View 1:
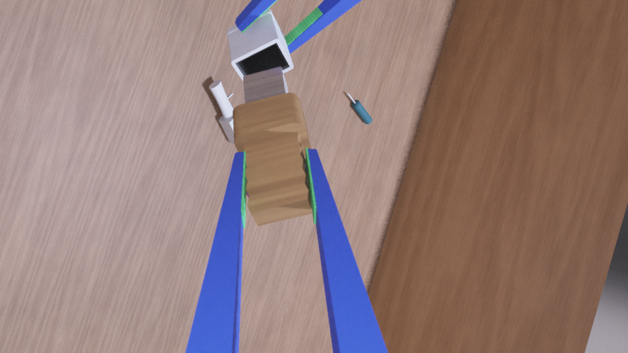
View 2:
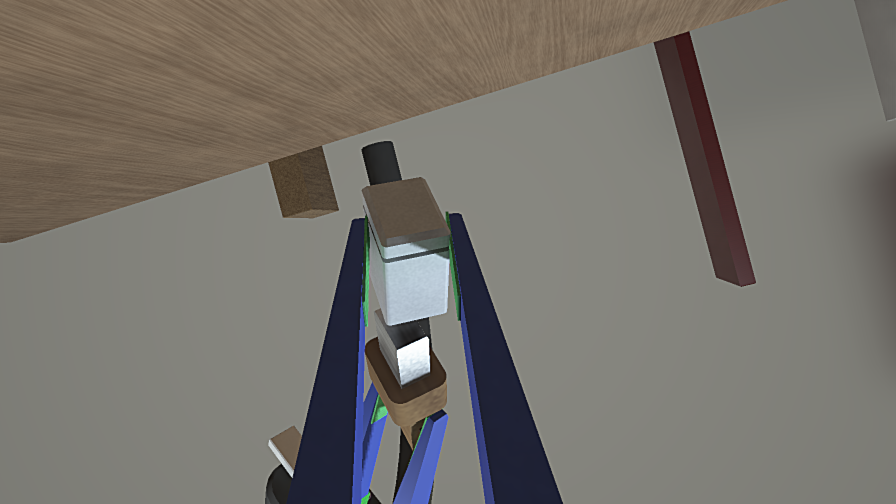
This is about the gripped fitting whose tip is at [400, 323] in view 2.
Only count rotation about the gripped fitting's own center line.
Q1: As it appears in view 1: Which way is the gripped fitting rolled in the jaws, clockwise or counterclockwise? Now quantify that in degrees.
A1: Counterclockwise, 13°
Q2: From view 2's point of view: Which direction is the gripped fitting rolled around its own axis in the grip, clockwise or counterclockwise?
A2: Clockwise
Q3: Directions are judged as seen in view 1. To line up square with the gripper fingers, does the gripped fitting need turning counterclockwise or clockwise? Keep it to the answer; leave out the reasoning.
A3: Clockwise
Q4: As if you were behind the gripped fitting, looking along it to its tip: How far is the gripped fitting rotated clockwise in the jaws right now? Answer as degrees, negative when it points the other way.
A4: -13
